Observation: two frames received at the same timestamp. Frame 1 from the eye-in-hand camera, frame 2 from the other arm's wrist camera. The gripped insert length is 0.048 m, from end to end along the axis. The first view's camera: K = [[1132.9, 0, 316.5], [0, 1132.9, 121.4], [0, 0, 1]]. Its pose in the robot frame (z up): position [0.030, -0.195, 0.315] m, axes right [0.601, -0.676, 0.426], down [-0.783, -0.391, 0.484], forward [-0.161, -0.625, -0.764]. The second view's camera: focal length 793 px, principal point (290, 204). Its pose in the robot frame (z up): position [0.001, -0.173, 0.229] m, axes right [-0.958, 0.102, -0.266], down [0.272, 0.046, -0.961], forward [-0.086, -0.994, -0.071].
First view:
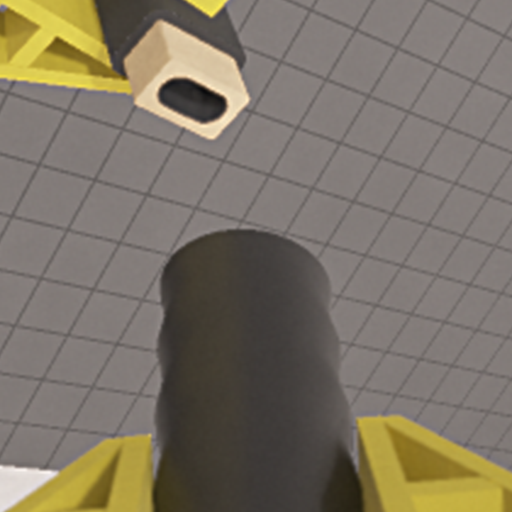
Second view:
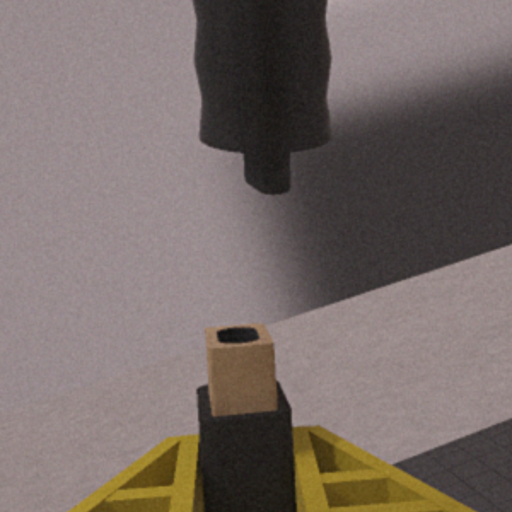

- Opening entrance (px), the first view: (193, 100)
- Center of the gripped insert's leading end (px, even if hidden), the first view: (244, 254)
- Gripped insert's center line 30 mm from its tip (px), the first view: (257, 466)
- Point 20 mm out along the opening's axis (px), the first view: (234, 224)
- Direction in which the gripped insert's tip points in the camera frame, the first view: [-0.09, -0.50, 0.86]
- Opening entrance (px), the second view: (237, 334)
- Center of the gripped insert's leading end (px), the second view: (267, 185)
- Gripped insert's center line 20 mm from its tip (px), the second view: (260, 21)
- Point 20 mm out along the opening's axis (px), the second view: (227, 162)
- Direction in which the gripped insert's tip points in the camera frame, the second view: [0.03, 0.95, 0.32]
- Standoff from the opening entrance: 16.9 mm
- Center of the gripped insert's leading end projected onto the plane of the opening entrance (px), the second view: (275, 320)
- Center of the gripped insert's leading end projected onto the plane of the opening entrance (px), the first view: (209, 152)
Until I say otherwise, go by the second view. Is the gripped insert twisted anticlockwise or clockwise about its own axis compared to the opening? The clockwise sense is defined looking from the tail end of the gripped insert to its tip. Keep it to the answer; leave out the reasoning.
Anticlockwise
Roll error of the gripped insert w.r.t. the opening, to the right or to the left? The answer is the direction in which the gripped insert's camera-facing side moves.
Right
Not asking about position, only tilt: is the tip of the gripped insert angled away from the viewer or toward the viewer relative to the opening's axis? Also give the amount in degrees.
Away, 16°
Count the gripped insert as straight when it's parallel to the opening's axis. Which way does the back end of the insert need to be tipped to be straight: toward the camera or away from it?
The back end needs to be tipped away from the camera.
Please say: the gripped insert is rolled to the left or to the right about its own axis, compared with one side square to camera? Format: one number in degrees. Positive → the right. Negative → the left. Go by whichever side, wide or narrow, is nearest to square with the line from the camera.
22
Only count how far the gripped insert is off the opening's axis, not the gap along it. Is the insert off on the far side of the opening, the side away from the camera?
Yes
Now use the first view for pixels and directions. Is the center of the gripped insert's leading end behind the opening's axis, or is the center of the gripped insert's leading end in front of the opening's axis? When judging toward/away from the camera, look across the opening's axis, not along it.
Behind
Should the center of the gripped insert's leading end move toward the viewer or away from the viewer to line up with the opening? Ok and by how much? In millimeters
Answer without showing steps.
Toward, 8.5 mm
